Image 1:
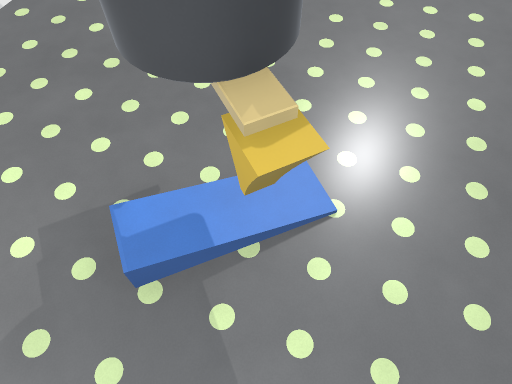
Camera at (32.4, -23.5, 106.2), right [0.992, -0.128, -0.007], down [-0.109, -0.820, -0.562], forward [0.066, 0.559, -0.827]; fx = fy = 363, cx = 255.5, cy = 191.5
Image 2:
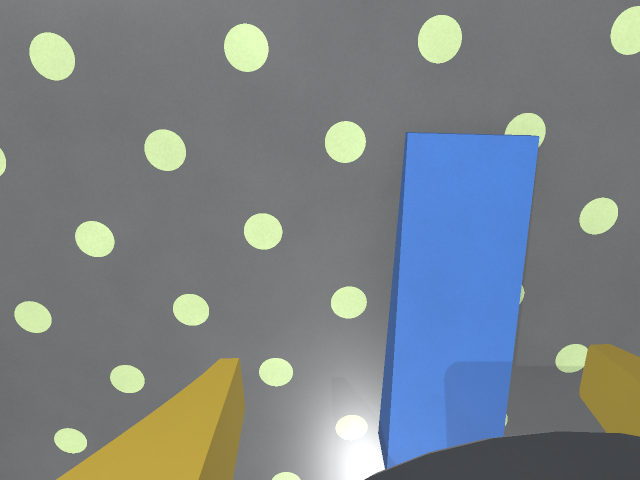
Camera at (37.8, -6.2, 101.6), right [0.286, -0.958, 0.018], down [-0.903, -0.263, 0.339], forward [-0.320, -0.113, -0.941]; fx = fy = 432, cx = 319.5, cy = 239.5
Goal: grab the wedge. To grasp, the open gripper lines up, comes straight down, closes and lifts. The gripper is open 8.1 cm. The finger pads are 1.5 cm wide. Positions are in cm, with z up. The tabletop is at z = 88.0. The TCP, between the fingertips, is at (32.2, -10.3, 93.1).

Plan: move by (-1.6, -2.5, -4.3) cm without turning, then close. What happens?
It's held firmly, and lifts cleanly.
